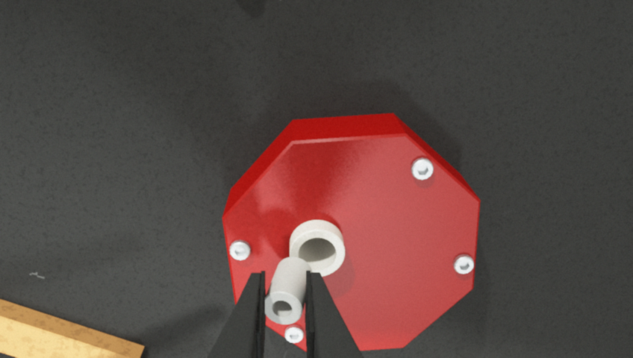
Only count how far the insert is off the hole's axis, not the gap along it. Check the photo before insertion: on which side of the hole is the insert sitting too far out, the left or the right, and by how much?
The left, 7 mm
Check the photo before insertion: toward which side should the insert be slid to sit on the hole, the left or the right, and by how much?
The right, 7 mm
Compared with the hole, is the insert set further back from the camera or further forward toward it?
Further back
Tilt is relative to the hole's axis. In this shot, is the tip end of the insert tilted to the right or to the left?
It's tilted to the right.
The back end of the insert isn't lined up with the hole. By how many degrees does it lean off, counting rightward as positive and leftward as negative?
-11°
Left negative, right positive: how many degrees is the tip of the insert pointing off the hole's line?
11°
